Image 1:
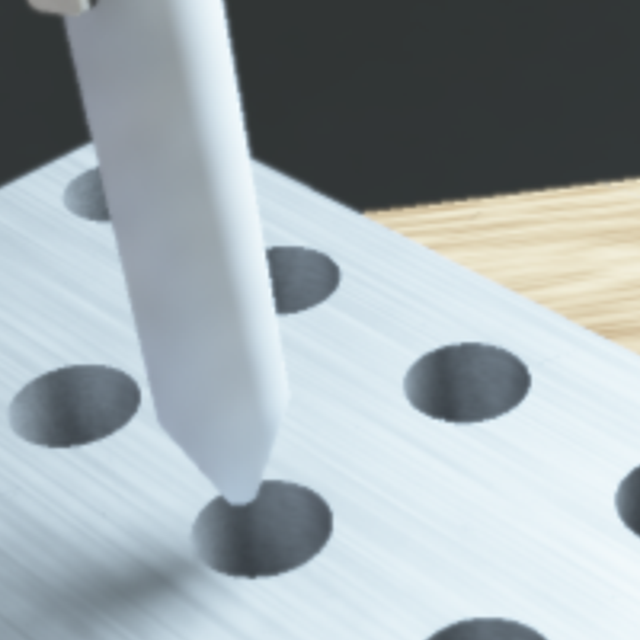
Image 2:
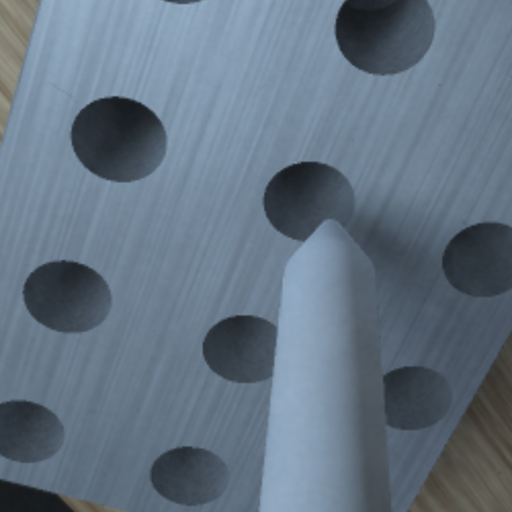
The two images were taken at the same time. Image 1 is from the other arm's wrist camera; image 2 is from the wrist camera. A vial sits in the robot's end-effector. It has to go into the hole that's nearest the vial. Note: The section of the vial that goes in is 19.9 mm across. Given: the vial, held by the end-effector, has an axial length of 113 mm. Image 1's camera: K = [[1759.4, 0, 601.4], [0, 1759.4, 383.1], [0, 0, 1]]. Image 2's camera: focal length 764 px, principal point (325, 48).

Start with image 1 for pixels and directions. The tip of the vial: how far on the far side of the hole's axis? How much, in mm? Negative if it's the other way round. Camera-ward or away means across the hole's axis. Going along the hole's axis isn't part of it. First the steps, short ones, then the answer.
Image 1: tip at (241, 494), hole at (262, 527)
Image 2: tip at (330, 228), hole at (309, 202)
Let g be the gap along the axis, d the offset away from image 1's camera, and s the offset to the right in image 1
s ≈ -2.4 mm
In image 1 it looks 5.8 mm out along the axis: 0.73 g + 0.68 d = 5.8
In image 2 it looks 5.1 mm across the axis (right is positive): -0.83 d - 0.56 s = 5.1
Solving: g = 12.2 mm, d = -4.5 mm
=> -4.5
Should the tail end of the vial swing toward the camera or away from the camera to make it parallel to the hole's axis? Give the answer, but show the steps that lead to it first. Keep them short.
Tip at (241, 494)
50 mm back along its center line: (186, 220)
If it were straight, that would be at (196, 229)
The difference has a component of 10.8 px away from the camera
At about 3.95 px/mm, that's 10.8 / 3.95 = 2.7 mm
Its tail end leans asin(2.7 / 50) = 3° that way, so its tip points toward the camera
=> Toward
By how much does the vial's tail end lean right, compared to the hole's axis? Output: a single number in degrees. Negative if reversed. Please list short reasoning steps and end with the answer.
Tip at (241, 494)
50 mm back along its center line: (186, 220)
If it were straight, that would be at (196, 229)
The difference has a component of 8.4 px left
At about 7.34 px/mm, that's 8.4 / 7.34 = 1.1 mm
Its tail end leans asin(1.1 / 50) = 1° that way, so its tip points right
=> -1
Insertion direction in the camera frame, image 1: [0.00, 0.77, 0.63]
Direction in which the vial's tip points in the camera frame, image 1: [0.03, 0.80, 0.59]
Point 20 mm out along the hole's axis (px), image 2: (309, 249)
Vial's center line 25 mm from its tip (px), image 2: (329, 302)
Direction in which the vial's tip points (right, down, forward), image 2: [0.02, -0.39, 0.92]
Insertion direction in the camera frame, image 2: [-0.02, -0.35, 0.94]
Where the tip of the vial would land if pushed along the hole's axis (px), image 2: (329, 200)
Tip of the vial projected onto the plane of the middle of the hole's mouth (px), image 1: (250, 549)
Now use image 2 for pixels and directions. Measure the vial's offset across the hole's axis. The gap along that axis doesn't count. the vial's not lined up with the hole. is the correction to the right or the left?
to the left
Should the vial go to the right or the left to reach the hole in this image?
The left
